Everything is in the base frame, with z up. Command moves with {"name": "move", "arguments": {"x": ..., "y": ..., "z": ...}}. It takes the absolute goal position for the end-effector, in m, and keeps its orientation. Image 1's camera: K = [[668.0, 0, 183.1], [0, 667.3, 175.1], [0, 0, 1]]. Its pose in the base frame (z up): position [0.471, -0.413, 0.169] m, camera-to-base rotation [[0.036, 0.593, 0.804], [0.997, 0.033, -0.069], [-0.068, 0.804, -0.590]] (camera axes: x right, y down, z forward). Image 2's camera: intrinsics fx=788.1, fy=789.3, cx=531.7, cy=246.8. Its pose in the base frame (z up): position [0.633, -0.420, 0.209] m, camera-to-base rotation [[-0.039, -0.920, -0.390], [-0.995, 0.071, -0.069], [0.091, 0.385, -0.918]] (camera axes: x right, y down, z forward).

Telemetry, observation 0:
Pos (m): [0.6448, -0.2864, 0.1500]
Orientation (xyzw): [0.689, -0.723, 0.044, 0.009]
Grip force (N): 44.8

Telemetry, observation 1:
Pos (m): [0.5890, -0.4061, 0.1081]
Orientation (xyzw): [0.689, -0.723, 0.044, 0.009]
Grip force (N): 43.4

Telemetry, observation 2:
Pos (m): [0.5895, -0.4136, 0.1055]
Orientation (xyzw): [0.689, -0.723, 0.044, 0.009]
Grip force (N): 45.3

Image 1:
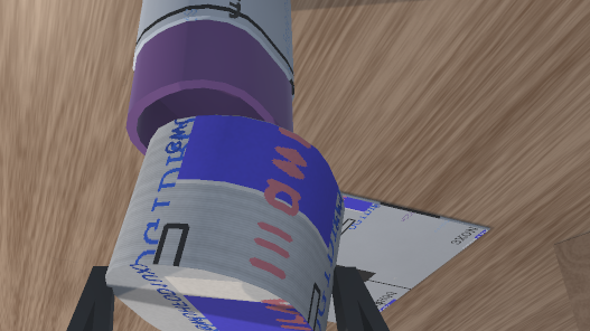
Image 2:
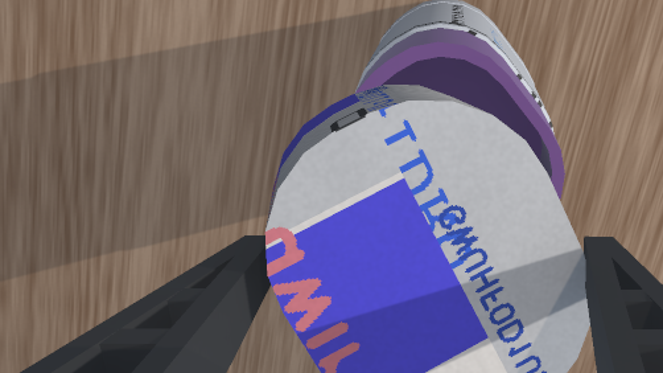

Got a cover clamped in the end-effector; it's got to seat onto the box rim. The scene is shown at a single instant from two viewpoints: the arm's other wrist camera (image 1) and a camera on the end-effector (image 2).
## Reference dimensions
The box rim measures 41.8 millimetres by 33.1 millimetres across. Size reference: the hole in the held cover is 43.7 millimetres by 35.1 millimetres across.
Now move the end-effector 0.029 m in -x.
{"name": "move", "arguments": {"x": 0.5605, "y": -0.4136, "z": 0.1055}}

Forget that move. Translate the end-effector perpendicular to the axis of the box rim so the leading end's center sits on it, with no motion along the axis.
{"name": "move", "arguments": {"x": 0.5962, "y": -0.4220, "z": 0.1055}}
